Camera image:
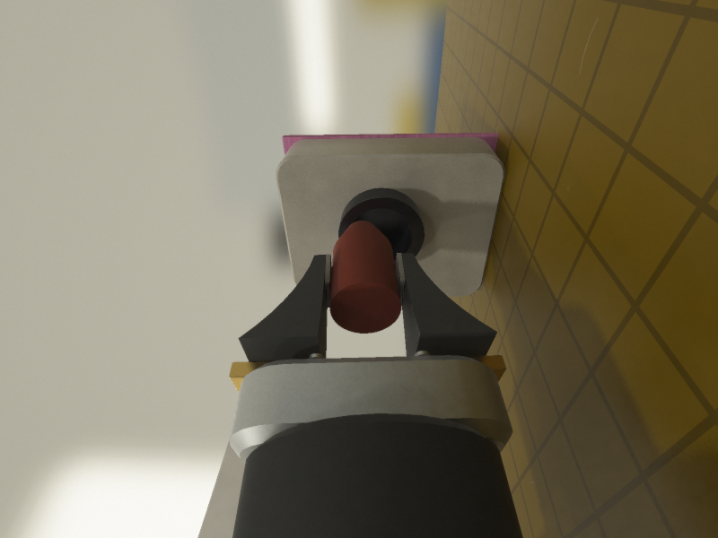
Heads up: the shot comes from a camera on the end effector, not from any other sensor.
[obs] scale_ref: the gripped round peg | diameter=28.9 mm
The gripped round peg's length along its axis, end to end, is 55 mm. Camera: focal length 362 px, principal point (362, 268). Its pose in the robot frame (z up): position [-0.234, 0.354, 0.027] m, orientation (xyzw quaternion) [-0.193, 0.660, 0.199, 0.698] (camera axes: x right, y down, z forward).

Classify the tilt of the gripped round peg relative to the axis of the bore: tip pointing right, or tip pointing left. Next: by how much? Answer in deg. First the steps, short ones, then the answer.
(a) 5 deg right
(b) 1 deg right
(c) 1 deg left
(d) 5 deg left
Tip at (361, 234)
50 mm back along its center line: (365, 300)
If it were straight, that would be at (355, 295)
The difference has a component of 9.9 px right
At about 2.43 px/mm, that's 9.9 / 2.43 = 4.1 mm
Its tail end leans asin(4.1 / 50) = 5° that way, so its tip points left
Answer: d
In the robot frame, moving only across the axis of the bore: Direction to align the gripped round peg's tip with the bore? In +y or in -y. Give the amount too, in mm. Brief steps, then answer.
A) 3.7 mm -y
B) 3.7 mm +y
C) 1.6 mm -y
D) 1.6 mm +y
Move right ≈ 10.3 mm, along [0.00, 0.06, -1.00]
Move away from the camera ≈ 3.1 mm, along [0.06, 1.00, 0.06]
y: 10.3 × 0.06 + 3.1 × 1.0 = 3.7 mm
Answer: B
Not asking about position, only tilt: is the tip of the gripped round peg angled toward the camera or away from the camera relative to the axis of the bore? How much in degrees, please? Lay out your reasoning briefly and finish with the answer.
Tip at (361, 234)
50 mm back along its center line: (365, 300)
If it were straight, that would be at (355, 295)
The difference has a component of 4.6 px away from the camera
At about 1.85 px/mm, that's 4.6 / 1.85 = 2.5 mm
Its tail end leans asin(2.5 / 50) = 3° that way, so its tip points toward the camera
Answer: Toward, 3 deg
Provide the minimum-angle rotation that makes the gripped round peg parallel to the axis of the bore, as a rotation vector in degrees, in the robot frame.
[0, 4, 3]
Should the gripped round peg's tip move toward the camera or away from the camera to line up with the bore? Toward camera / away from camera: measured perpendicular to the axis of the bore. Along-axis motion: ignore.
Away
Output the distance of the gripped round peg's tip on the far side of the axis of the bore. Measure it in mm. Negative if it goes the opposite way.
-3.1
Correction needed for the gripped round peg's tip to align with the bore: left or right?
Right
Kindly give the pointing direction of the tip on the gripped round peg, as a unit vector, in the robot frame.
[0.99, -0.11, 0.08]
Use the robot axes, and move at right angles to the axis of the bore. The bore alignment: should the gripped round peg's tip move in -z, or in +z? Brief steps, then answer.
Move right ≈ 10.3 mm, along [0.00, 0.06, -1.00]
Move away from the camera ≈ 3.1 mm, along [0.06, 1.00, 0.06]
z: 10.3 × -1.0 + 3.1 × 0.06 = -10.1 mm
Answer: -z
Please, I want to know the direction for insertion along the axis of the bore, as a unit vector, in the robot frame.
[1.00, -0.06, 0.00]
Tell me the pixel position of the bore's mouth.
(381, 237)
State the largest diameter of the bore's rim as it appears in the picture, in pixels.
63 px
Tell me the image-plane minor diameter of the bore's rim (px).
54 px
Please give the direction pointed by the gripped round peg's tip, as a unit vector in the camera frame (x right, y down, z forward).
[-0.03, -0.62, 0.78]
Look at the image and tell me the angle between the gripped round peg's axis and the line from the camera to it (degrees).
33 deg
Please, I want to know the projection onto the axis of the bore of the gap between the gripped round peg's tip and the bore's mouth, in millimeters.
3.4 mm
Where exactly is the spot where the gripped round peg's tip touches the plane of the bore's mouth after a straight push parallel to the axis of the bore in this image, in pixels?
(362, 230)
